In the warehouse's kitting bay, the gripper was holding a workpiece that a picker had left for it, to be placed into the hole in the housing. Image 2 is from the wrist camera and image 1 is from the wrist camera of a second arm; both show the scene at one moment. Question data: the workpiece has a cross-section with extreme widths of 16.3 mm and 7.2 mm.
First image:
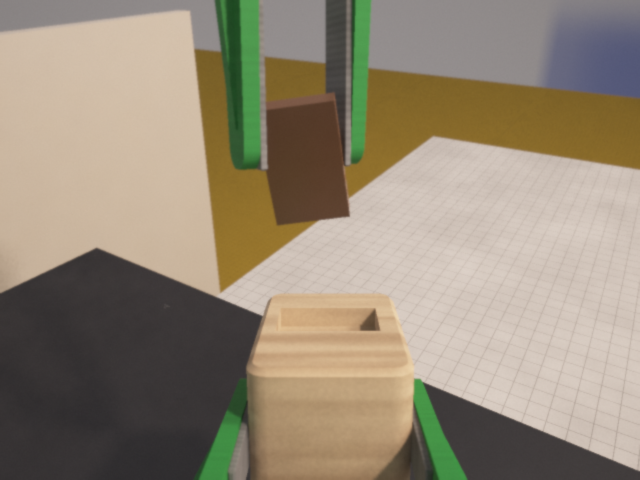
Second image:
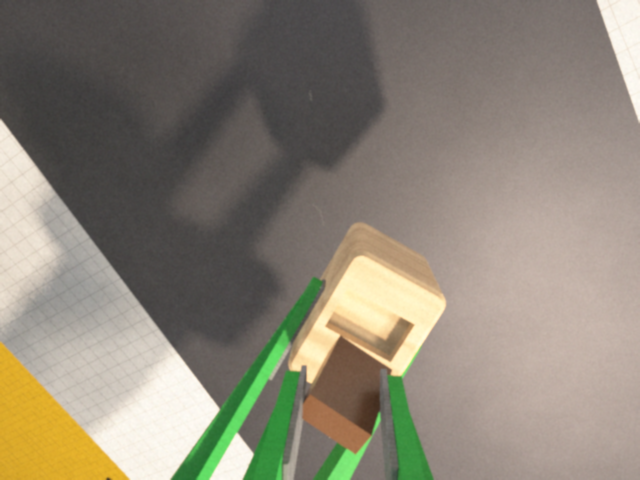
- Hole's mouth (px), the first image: (327, 318)
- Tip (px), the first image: (313, 214)
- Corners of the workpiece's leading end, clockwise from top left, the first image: (279, 212), (349, 203), (350, 216), (276, 225)
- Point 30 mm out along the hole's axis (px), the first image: (327, 194)
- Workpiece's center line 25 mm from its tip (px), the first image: (295, 104)
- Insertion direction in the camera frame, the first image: [0.00, 0.97, 0.23]
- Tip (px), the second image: (359, 361)
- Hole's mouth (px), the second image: (369, 325)
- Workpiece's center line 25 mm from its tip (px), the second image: (333, 422)
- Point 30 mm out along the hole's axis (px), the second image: (372, 370)
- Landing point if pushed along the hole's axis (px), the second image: (358, 324)
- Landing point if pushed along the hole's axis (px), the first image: (314, 320)

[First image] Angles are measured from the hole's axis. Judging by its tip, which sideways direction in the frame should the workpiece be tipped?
Left

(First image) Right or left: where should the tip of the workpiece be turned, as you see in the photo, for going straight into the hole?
left

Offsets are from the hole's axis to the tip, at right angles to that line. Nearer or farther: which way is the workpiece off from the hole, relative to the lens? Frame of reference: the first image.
Nearer

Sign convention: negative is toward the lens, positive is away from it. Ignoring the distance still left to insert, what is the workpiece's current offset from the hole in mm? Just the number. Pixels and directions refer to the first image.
-1.3

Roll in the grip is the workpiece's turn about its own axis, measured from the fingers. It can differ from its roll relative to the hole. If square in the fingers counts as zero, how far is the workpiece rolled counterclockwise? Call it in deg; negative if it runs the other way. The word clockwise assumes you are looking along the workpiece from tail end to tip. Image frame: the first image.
-28

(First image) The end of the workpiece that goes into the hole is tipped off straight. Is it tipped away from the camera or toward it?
away
